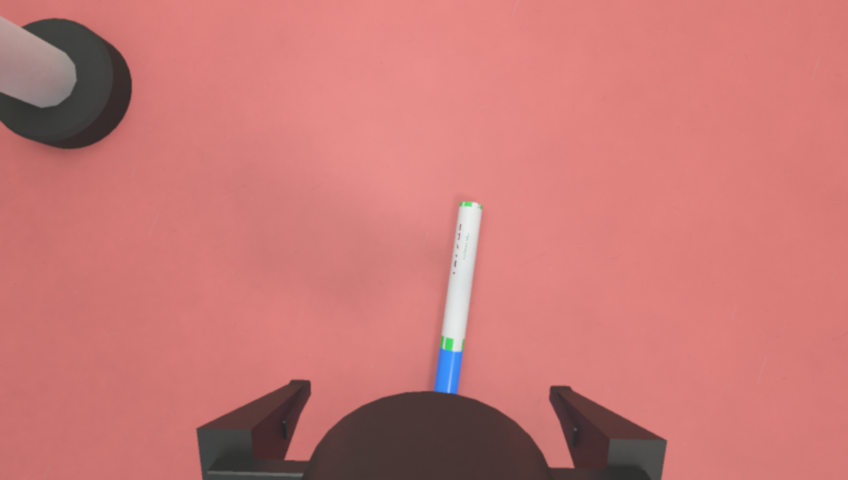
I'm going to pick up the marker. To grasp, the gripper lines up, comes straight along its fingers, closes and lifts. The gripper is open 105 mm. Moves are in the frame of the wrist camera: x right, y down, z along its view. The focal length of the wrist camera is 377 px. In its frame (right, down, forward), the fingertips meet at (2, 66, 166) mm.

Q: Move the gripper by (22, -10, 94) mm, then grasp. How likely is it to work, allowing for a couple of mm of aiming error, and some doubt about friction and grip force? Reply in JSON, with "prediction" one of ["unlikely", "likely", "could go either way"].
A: {"prediction": "likely"}

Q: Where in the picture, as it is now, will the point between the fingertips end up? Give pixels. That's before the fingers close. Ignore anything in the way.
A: (459, 321)

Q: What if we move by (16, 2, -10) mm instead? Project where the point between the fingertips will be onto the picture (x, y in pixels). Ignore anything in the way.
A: (468, 405)

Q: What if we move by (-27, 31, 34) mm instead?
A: (377, 423)

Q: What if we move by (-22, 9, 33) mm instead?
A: (386, 382)

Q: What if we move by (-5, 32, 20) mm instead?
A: (418, 438)

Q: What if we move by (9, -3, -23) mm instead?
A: (453, 405)

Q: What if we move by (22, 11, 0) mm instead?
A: (479, 414)

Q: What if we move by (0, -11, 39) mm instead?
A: (428, 341)

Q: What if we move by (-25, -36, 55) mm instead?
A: (385, 291)
